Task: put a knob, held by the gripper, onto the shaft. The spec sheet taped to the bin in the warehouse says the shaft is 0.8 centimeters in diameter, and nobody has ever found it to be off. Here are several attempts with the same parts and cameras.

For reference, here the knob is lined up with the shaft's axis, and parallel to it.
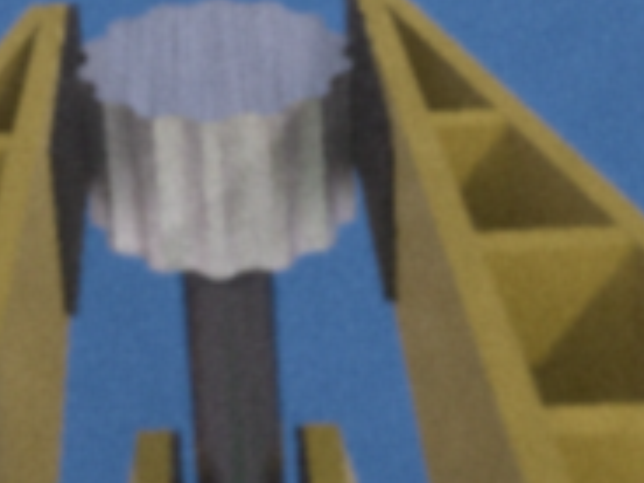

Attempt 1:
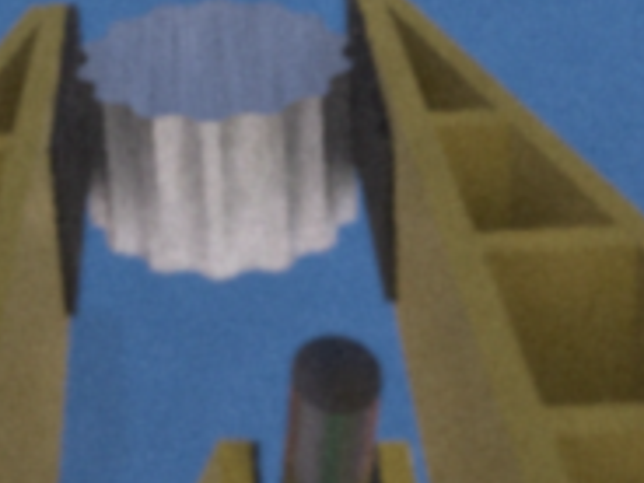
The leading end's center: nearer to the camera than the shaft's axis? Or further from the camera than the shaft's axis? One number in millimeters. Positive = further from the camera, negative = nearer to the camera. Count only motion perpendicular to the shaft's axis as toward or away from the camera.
4.7

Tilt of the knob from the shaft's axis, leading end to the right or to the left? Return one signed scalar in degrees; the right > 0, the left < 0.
6

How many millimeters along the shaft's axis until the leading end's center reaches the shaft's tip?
15.7 mm
